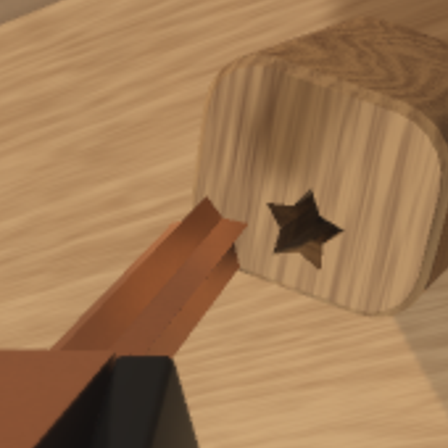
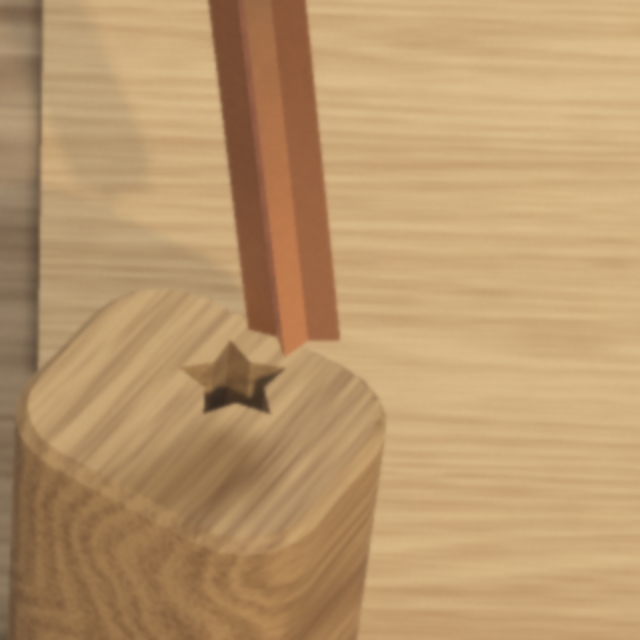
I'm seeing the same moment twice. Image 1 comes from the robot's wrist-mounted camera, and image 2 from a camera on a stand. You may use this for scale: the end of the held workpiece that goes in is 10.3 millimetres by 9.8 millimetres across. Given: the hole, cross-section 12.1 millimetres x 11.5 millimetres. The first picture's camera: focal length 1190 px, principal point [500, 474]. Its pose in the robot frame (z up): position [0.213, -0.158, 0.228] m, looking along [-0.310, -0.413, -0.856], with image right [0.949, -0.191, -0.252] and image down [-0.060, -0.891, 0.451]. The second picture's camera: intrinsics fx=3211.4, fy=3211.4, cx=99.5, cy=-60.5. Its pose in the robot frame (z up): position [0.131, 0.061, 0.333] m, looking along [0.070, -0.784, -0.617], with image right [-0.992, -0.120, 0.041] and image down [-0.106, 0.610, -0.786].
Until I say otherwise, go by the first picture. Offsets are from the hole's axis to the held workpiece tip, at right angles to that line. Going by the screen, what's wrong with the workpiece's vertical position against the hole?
It's high

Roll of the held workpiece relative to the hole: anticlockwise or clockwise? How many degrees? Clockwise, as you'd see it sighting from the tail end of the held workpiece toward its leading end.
anticlockwise, 16°

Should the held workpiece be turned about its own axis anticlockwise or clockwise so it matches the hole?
clockwise

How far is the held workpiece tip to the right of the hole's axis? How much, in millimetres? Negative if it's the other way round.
-7

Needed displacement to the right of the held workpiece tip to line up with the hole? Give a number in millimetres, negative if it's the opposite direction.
7

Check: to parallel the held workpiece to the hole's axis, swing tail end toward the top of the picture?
yes

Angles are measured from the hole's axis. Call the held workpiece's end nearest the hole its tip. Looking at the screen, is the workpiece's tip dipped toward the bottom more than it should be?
No

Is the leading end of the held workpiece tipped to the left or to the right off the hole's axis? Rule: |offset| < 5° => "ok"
left

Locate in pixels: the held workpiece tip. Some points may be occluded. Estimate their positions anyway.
[212, 235]

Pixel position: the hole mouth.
[303, 229]

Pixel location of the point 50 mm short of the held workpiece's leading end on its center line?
[66, 405]

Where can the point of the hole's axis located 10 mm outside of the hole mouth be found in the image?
[273, 250]

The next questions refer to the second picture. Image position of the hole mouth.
[233, 380]

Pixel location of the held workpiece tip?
[298, 326]

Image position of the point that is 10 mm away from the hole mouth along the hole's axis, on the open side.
[240, 316]

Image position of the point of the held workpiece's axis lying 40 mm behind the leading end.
[264, 20]

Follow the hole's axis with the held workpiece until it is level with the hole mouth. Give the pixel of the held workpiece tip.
[288, 412]

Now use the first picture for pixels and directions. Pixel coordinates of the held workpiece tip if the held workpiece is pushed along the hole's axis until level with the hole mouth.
[255, 208]

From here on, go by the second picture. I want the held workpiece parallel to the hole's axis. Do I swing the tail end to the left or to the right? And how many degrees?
right, 10°

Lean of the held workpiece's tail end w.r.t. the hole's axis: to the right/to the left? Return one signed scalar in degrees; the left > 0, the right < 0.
10

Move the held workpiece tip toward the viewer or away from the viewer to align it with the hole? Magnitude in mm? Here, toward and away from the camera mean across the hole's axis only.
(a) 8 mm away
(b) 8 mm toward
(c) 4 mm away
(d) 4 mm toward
c

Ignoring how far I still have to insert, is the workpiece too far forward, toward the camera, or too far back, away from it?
It's too far forward.
